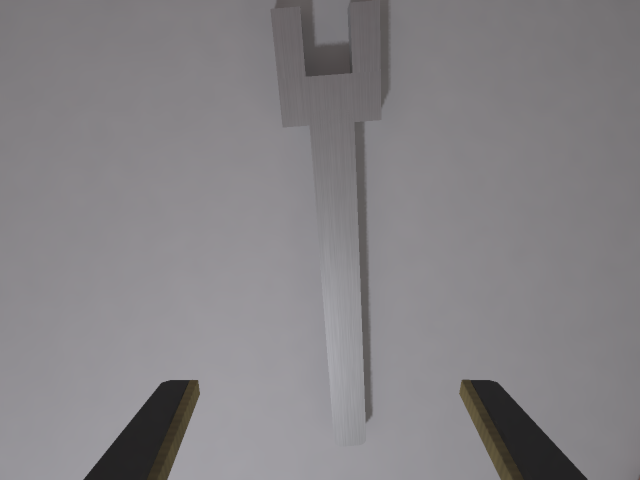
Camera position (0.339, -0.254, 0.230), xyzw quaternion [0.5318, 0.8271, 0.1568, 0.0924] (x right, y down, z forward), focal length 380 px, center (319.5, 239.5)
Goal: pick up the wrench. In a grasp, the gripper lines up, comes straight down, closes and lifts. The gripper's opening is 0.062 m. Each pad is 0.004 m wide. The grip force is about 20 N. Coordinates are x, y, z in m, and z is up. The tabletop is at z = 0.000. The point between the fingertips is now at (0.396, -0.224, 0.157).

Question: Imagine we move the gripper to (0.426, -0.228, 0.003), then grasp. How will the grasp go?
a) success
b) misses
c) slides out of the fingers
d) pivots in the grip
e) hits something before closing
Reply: e
